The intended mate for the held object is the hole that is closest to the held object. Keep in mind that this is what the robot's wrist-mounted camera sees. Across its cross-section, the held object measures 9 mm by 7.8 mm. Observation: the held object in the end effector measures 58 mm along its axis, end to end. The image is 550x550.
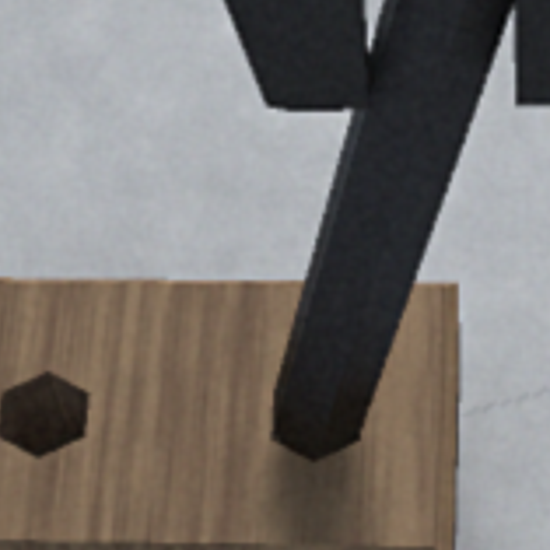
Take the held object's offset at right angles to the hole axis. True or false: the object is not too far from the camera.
True
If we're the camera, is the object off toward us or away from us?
toward us
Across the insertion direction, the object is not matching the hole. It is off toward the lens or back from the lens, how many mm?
Toward the lens, 1.5 mm.
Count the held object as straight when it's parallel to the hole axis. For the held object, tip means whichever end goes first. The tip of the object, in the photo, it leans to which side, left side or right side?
left
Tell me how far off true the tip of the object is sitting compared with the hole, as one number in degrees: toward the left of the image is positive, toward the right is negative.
14°
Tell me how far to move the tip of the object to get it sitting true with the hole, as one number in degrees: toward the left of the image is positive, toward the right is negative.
-14°
